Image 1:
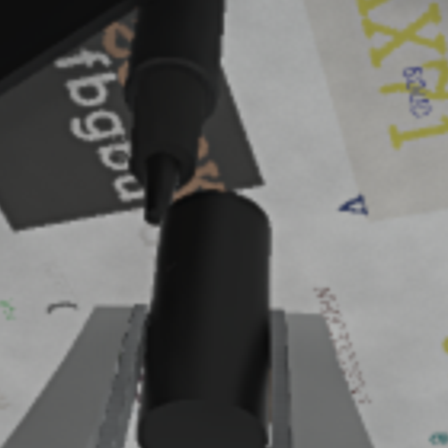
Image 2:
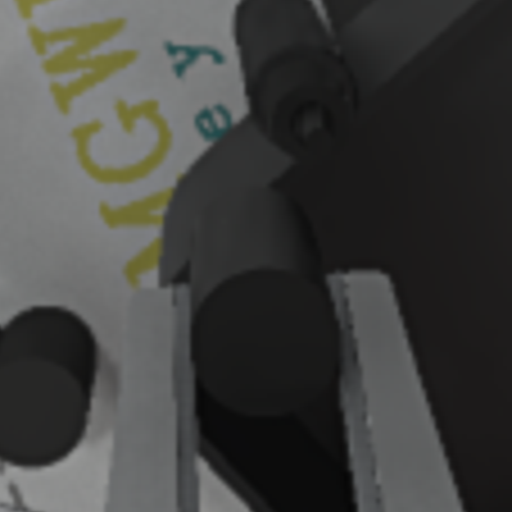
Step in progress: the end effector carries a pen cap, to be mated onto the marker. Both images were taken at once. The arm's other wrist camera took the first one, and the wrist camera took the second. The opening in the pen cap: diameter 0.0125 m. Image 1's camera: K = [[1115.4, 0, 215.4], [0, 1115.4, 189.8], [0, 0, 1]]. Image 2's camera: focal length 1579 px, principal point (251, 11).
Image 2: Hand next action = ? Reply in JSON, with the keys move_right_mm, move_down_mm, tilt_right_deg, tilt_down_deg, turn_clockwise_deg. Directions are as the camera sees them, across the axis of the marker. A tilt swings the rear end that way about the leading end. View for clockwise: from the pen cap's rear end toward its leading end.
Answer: {"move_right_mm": 8.3, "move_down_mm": -9.8, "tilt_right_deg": 0, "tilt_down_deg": 0, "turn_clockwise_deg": 0}
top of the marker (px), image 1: (156, 218)
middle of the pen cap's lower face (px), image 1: (215, 228)
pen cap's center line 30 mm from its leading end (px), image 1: (202, 422)
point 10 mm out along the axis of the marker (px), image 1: (149, 269)
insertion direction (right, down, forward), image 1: [0.05, -0.68, 0.73]
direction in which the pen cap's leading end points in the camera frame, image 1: [0.05, -0.68, 0.73]
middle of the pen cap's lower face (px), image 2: (253, 247)
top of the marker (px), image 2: (318, 141)
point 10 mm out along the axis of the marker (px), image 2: (325, 160)
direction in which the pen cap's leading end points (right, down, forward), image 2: [-0.04, -0.13, 0.99]
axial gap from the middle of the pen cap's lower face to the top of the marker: 10.7 mm
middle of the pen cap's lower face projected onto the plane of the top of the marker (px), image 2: (249, 222)
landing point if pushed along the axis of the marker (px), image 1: (219, 172)
